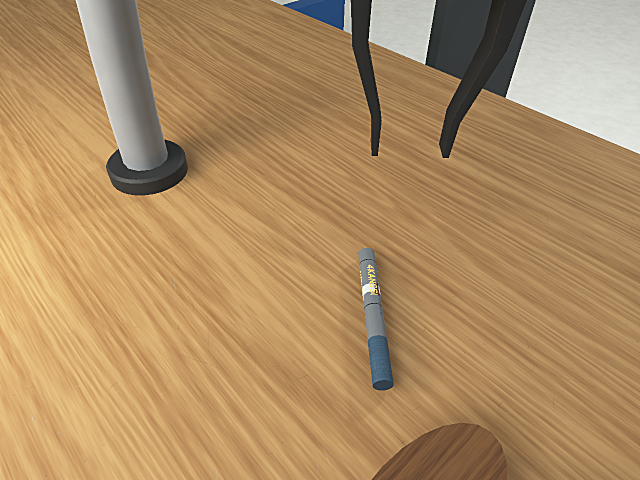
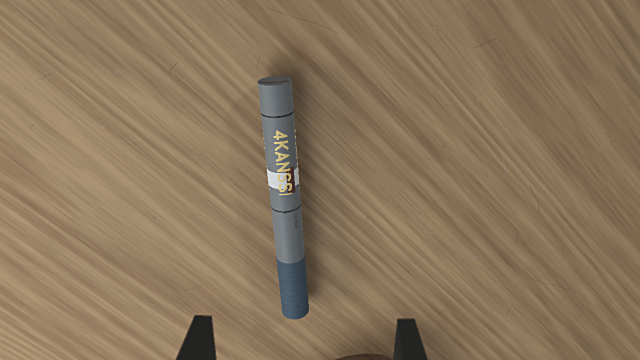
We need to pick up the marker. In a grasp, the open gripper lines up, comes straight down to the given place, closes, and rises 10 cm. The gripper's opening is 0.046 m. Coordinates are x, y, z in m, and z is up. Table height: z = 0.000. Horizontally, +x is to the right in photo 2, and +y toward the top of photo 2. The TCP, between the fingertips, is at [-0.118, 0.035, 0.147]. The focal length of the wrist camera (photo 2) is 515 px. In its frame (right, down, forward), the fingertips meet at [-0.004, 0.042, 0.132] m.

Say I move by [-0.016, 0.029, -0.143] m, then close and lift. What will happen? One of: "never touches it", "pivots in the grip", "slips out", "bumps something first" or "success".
success

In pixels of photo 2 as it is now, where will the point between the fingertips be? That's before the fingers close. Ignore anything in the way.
[281, 76]
